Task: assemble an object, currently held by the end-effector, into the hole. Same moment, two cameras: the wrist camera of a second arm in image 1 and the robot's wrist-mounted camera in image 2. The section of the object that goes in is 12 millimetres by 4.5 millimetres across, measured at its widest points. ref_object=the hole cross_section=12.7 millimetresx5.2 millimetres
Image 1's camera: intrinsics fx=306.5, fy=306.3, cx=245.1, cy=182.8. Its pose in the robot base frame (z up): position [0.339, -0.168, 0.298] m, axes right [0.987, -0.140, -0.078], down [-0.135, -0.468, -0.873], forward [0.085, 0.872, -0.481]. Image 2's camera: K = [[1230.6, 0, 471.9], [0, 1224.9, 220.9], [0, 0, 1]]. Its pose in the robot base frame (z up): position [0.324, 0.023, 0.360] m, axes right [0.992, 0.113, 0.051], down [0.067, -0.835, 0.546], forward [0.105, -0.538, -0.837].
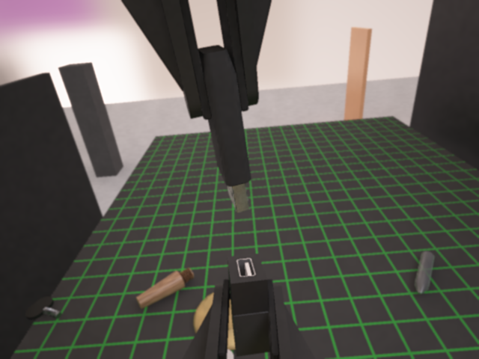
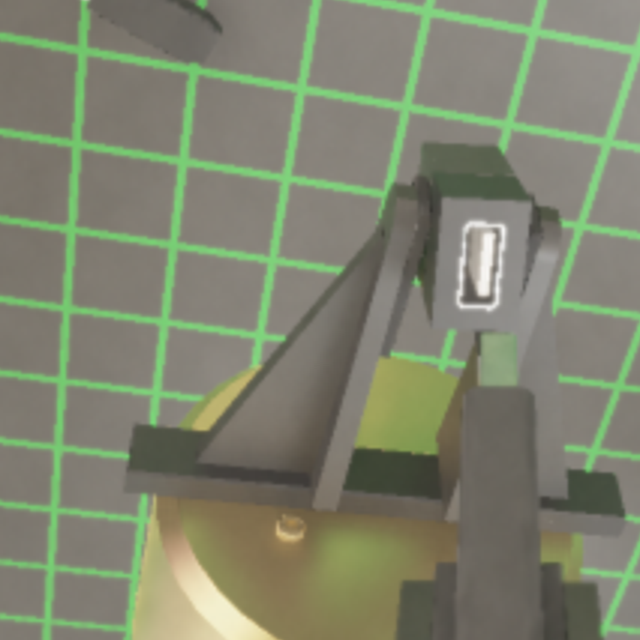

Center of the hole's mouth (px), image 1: [245, 267]
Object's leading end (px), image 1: [238, 202]
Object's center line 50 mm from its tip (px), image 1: [211, 50]
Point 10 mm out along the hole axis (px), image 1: [244, 243]
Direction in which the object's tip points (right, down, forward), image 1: [0.13, 0.84, 0.52]
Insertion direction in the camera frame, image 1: [0.05, 0.97, 0.24]
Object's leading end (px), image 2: [498, 369]
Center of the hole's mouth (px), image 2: [480, 266]
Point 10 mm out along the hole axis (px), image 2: [491, 291]
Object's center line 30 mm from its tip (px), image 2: [499, 558]
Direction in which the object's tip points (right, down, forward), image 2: [0.02, -0.58, 0.82]
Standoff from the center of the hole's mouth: 27.5 mm
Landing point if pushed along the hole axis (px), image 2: [469, 288]
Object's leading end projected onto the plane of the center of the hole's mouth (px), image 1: [243, 272]

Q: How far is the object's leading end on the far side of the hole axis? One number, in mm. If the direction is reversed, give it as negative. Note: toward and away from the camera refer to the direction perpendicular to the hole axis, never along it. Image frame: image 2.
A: 2.6

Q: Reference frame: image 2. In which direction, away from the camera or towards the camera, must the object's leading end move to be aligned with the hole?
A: Towards

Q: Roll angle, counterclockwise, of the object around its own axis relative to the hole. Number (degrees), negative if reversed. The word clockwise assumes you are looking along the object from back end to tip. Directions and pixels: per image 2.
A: 7

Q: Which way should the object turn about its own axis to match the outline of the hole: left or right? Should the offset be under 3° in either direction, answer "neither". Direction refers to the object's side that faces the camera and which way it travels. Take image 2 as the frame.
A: Right

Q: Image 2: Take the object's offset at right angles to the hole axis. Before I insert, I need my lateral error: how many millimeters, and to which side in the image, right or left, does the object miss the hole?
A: 2.7 mm, left

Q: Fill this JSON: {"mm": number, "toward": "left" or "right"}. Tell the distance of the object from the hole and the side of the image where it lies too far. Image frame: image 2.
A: {"mm": 2.7, "toward": "left"}

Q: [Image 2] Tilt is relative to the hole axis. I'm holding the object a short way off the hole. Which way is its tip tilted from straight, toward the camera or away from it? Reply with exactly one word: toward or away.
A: toward

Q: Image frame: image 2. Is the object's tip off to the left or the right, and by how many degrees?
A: The right, 13°

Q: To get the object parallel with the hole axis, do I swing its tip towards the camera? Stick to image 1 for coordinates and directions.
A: Yes
